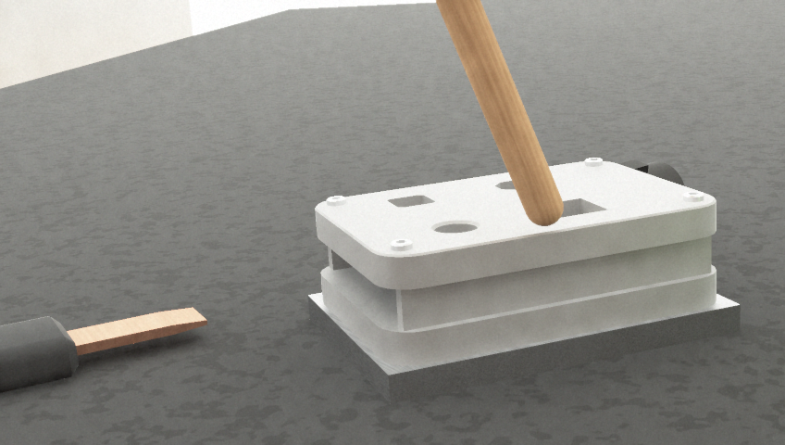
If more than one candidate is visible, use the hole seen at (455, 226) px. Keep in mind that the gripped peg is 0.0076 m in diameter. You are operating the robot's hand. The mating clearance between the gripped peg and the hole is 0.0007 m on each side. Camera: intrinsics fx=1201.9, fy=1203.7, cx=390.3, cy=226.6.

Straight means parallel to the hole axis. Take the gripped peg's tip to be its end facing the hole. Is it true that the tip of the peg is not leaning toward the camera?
Yes
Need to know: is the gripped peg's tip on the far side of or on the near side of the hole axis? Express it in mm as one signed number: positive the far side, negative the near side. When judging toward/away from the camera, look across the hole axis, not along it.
-8
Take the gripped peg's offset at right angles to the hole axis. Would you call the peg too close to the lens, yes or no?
Yes
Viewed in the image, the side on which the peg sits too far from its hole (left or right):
Right
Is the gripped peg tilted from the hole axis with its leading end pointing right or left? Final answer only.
Right
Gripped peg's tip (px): x=550, y=223
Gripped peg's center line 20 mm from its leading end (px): x=513, y=133
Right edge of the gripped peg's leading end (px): x=559, y=220
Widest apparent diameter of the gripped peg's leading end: 18 px
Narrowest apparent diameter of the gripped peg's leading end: 7 px
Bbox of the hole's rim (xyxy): [434, 220, 477, 232]
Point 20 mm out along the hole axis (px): x=450, y=130
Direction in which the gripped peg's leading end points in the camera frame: [0.40, 0.85, 0.34]
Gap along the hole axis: 2 mm
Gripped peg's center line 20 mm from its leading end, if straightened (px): x=547, y=122
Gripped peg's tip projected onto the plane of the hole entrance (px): x=551, y=232
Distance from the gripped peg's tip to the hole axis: 21 mm
